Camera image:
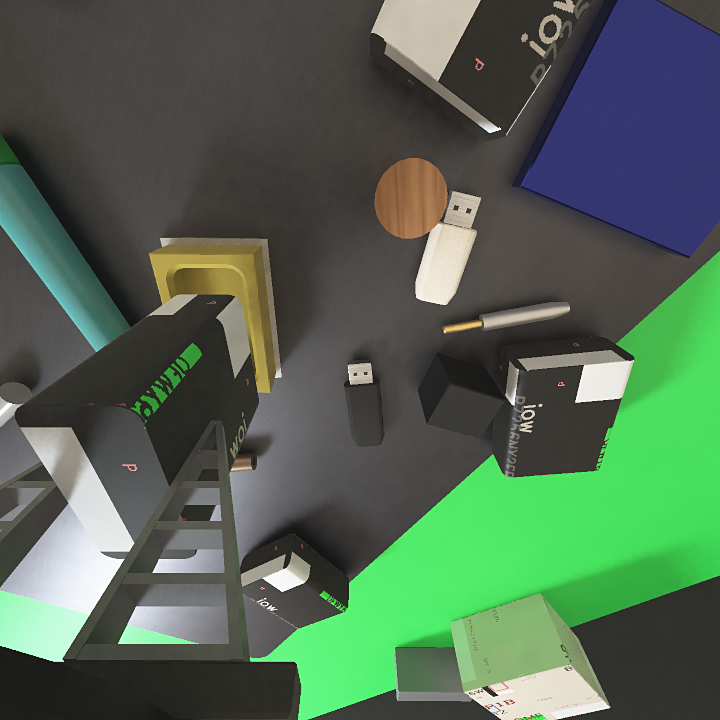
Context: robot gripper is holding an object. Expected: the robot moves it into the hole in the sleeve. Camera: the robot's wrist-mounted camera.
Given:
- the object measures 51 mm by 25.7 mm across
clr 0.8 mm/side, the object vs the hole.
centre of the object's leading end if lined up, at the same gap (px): (204, 347)
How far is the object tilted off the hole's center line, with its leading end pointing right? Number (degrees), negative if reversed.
4
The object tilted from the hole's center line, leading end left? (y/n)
no
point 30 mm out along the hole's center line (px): (192, 365)
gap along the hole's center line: 16 mm
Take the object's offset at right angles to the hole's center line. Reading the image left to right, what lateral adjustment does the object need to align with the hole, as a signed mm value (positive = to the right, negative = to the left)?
-5 mm
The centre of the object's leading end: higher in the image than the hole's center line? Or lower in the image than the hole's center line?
lower
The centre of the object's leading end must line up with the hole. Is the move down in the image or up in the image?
up
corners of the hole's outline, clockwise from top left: (168, 269), (239, 269), (256, 382), (196, 383)
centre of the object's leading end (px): (219, 356)
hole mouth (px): (216, 331)
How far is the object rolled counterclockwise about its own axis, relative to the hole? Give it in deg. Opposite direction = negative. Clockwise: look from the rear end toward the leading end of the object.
1
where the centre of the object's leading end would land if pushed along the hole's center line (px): (229, 339)
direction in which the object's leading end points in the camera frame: [0.00, -0.51, 0.86]
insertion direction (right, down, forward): [-0.07, -0.49, 0.87]
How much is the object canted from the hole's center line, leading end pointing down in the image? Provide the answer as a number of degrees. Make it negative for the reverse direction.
-1
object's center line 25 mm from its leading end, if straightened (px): (198, 391)
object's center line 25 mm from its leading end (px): (193, 392)
